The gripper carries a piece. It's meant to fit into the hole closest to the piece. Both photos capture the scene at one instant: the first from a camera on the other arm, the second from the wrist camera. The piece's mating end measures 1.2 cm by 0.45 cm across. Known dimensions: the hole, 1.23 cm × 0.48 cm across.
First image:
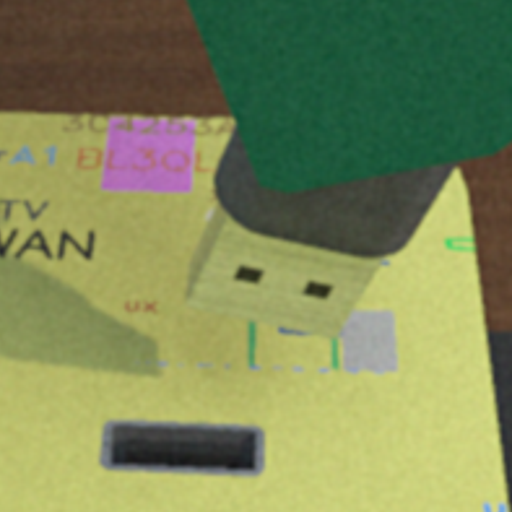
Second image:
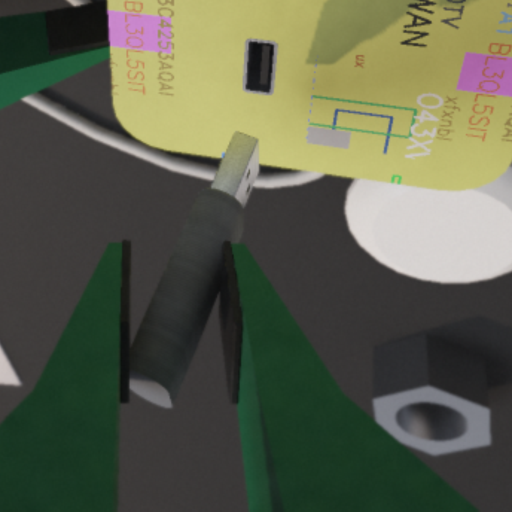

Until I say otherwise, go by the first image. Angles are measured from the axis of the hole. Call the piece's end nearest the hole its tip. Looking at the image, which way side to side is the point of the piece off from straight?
Left
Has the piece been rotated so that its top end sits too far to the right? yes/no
yes
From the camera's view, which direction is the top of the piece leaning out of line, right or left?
Right
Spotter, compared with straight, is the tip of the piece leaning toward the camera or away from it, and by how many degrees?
Away from the camera, 13.5°
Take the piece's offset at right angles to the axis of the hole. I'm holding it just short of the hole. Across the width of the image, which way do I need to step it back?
To the left.
